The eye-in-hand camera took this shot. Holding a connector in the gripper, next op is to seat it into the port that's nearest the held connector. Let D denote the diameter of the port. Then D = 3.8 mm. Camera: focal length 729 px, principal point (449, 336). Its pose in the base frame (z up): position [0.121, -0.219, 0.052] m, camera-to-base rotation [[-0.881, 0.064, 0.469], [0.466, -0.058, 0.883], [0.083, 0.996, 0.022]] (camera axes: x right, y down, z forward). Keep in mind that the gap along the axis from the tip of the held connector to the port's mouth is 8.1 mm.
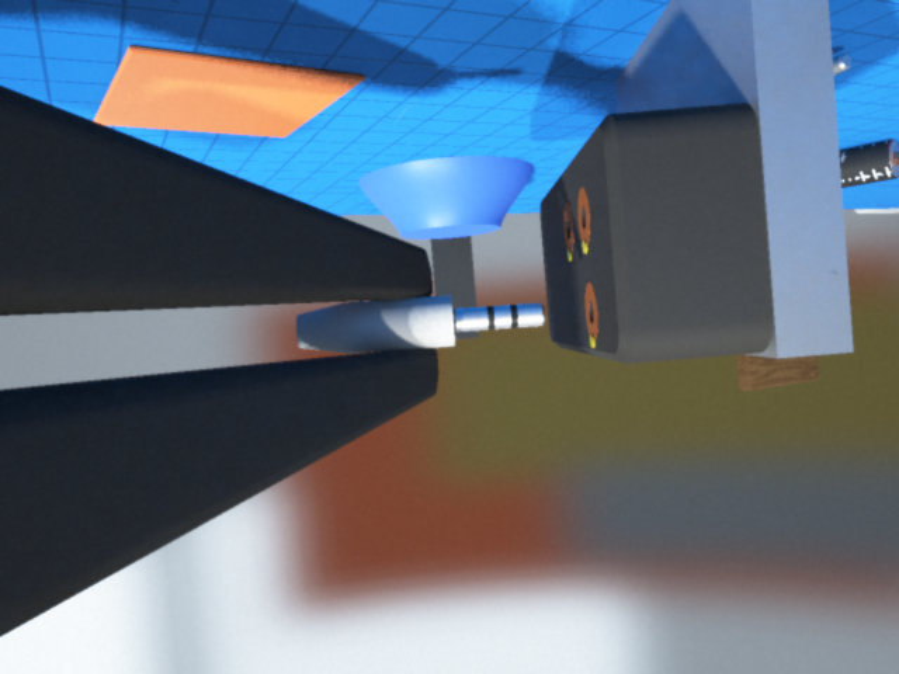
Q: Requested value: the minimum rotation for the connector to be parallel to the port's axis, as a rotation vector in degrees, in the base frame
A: [0, -1, 2]
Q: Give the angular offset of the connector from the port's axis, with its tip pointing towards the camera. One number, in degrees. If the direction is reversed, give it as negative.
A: -2
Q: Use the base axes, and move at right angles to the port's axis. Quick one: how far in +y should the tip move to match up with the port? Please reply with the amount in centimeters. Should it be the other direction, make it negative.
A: 0.4
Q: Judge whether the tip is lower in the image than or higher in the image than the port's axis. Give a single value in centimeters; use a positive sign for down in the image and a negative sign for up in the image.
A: 0.0
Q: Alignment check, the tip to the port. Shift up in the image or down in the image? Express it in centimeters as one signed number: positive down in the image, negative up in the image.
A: 0.0
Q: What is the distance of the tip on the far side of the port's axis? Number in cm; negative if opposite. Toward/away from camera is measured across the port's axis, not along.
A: -0.5
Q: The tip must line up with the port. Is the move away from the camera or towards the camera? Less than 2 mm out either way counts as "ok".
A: away
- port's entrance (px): (591, 311)
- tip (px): (544, 314)
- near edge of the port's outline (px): (593, 311)
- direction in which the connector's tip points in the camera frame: [1.00, -0.07, 0.03]
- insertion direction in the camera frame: [1.00, -0.08, 0.00]
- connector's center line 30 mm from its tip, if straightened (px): (347, 330)
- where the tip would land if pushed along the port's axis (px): (597, 309)
